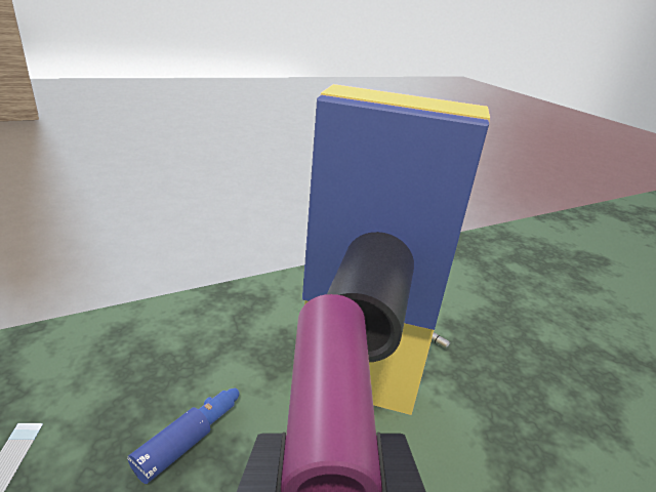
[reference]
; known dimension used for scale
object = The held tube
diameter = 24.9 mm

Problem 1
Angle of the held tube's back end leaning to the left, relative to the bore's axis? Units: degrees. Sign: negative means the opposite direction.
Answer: -14

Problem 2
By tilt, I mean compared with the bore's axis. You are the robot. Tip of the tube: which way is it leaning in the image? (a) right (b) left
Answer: b

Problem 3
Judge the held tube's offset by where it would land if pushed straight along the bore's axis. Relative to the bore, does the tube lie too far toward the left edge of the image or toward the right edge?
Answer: It lies too far toward the left edge.

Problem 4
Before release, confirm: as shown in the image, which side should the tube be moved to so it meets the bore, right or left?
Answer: Right

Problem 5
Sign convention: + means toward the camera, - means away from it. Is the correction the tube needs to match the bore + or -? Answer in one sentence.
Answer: The correction is -.

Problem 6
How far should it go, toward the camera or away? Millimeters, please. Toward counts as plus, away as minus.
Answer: -5.3 mm
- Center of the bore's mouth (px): [358, 329]
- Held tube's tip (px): [331, 321]
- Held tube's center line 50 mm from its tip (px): [331, 435]
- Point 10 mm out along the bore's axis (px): [353, 345]
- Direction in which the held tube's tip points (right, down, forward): [0.00, -0.49, 0.87]
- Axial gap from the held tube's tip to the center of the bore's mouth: 0.0077 m
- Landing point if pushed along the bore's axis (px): [336, 309]
